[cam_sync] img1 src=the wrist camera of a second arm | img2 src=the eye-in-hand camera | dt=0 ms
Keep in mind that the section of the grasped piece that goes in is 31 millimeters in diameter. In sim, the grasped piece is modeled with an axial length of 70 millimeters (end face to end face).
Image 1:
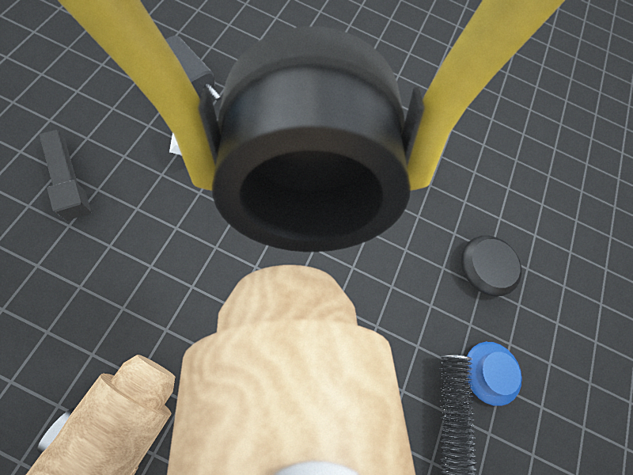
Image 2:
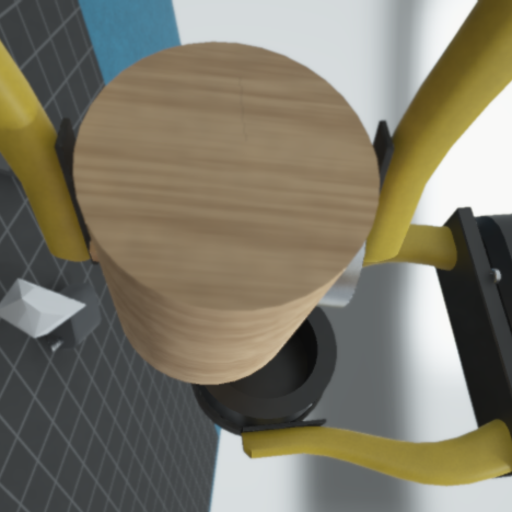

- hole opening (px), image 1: (311, 202)
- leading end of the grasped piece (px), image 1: (286, 291)
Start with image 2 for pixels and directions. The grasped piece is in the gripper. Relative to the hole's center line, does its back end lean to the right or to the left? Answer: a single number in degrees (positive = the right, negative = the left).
+4.0
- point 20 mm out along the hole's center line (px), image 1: (311, 285)
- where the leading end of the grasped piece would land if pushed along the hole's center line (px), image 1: (288, 244)
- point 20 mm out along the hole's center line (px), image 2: (273, 322)
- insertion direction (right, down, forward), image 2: [-0.05, 0.34, 0.94]
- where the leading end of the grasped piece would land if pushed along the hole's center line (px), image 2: (204, 332)
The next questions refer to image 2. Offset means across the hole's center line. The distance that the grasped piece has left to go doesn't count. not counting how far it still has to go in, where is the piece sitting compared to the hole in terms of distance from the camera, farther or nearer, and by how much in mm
farther, 1 mm
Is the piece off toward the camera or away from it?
away
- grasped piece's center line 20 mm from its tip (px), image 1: (289, 378)
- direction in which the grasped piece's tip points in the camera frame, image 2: [-0.11, 0.28, 0.95]
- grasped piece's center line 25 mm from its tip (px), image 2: (210, 282)
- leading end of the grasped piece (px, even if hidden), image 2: (204, 316)
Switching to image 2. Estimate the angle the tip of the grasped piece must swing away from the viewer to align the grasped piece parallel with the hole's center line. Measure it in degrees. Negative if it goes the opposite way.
-3.1
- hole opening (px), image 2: (265, 346)
